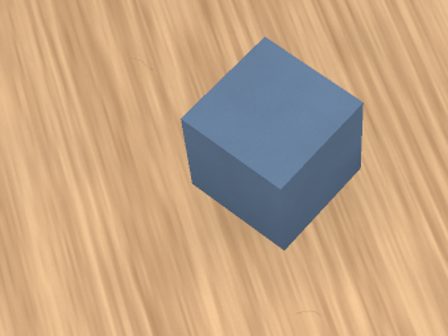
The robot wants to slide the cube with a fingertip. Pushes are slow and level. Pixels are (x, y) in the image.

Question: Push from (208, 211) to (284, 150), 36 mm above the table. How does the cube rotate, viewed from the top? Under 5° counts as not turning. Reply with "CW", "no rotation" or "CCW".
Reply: CCW

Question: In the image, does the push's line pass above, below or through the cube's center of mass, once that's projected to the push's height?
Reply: Below it

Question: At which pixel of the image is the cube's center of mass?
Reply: (274, 144)

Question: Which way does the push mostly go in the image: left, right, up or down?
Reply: right
